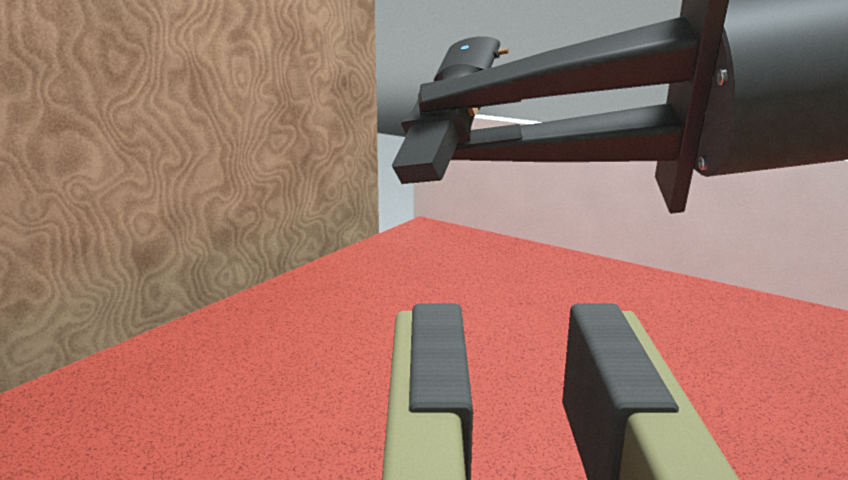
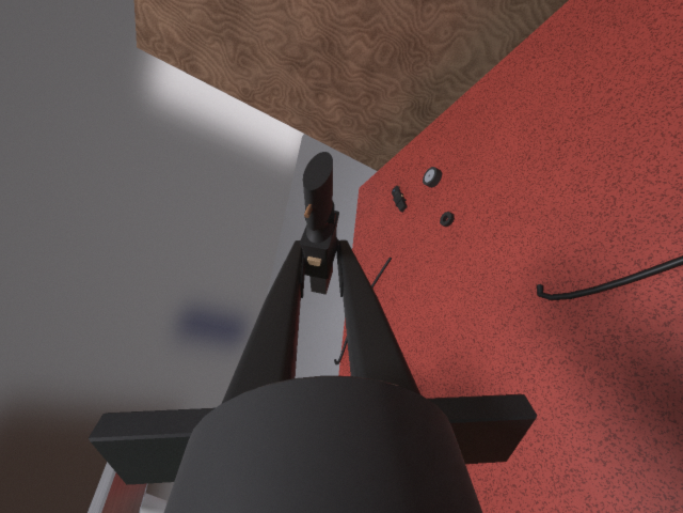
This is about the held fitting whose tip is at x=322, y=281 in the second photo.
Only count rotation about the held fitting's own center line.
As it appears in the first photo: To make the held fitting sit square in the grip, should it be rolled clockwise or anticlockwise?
Clockwise

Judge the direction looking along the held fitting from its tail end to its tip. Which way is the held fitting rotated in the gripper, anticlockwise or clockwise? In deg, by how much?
15.3° clockwise

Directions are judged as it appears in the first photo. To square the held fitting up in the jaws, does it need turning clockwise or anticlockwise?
Clockwise

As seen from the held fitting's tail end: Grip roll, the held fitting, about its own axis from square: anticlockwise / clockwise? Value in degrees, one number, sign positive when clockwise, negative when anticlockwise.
+15.3
